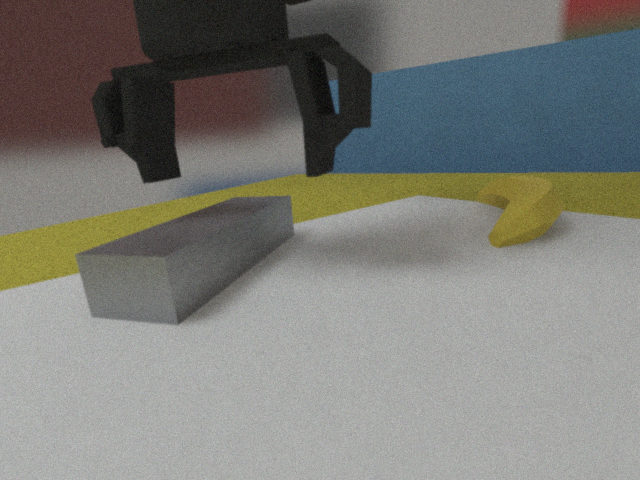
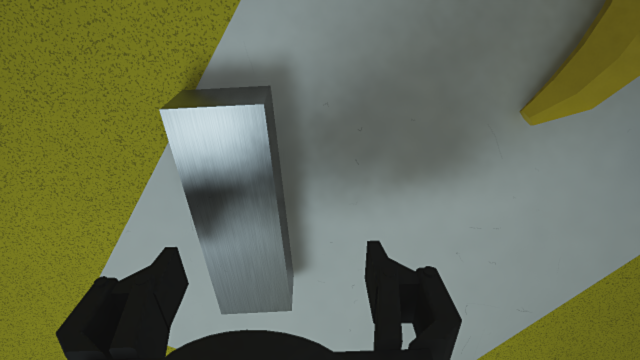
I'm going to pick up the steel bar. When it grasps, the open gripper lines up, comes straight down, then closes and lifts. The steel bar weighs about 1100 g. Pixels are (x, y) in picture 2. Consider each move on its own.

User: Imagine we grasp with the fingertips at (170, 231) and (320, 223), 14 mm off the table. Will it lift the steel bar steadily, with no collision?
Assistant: Yes.

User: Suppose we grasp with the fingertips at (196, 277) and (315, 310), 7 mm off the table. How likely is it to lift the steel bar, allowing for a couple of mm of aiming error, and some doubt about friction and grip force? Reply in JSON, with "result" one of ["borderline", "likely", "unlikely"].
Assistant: {"result": "unlikely"}

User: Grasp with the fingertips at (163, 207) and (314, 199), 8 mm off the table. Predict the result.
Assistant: It's held firmly, and lifts cleanly.

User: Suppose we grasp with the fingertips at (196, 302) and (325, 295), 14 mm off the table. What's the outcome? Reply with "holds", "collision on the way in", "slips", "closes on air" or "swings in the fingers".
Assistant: swings in the fingers

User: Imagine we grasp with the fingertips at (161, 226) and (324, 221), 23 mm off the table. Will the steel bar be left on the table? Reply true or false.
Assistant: false

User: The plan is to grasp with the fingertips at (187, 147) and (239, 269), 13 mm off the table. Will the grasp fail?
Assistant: Yes
